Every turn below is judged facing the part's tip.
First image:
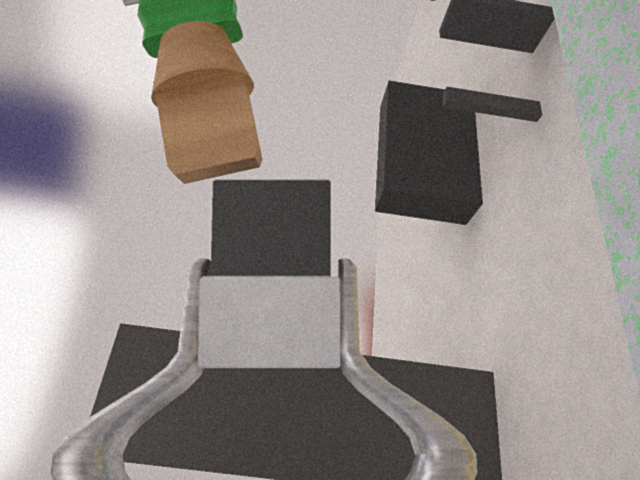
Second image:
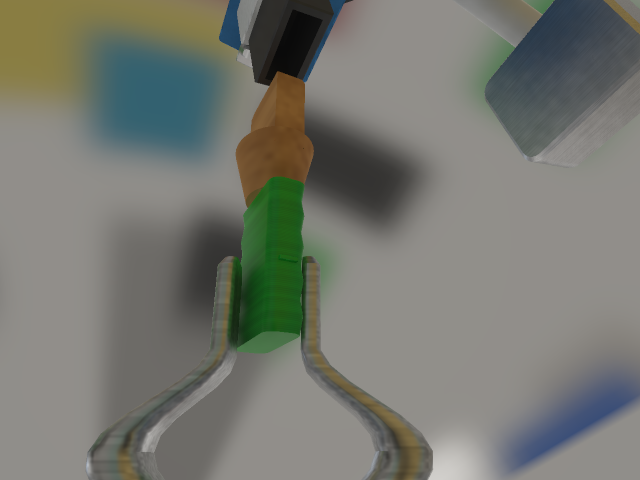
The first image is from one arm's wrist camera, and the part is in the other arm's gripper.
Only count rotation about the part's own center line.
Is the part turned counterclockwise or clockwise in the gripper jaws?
Counterclockwise
